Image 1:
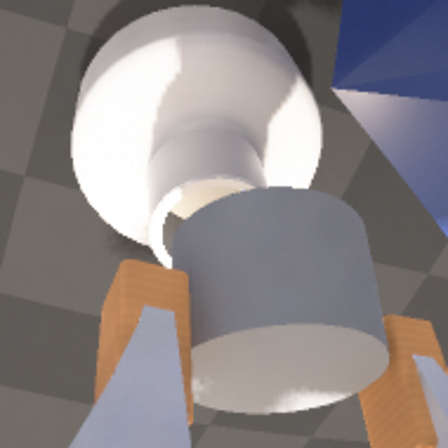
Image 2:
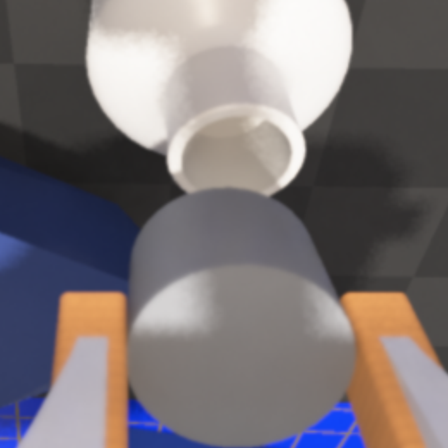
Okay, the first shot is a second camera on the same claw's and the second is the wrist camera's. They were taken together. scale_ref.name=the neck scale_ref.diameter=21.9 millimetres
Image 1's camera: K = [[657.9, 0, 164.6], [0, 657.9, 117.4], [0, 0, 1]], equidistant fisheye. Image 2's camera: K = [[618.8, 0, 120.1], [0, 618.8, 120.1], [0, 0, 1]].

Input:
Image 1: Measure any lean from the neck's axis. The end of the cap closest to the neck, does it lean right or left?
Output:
It leans right.

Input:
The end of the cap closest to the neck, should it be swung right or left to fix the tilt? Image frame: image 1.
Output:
It should be swung left.

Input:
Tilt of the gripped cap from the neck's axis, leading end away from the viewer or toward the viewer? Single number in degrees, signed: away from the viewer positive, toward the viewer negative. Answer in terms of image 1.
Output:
-16

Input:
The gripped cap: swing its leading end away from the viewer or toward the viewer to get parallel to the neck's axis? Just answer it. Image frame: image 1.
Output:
Away

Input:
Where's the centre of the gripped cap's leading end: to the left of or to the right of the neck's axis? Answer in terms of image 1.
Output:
Right

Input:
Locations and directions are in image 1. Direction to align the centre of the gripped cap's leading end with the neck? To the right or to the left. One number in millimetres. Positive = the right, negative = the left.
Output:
-7.5

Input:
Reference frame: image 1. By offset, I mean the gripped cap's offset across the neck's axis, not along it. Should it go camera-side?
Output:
No.

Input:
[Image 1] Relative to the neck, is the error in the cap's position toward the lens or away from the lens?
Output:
Toward the lens

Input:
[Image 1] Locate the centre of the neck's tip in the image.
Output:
[215, 232]

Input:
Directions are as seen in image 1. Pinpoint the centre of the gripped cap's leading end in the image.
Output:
[269, 247]

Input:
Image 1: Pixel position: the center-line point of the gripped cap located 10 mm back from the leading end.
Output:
[274, 308]

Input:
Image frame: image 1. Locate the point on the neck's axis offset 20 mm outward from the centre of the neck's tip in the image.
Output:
[231, 314]

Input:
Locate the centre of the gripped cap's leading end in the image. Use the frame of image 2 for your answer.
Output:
[221, 268]

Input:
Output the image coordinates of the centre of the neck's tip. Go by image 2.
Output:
[236, 159]

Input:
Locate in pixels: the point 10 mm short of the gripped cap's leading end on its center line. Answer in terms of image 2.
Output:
[229, 310]

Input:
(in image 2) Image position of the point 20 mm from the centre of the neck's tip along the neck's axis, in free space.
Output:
[255, 258]

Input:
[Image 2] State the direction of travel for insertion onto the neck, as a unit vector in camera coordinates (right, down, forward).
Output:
[0.01, -0.63, 0.78]

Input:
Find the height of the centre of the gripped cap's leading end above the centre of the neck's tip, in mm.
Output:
14.7

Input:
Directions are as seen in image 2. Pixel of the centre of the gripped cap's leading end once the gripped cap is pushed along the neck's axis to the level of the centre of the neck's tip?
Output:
[212, 198]

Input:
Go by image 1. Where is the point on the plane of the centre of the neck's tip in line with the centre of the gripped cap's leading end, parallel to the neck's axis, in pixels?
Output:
[252, 192]
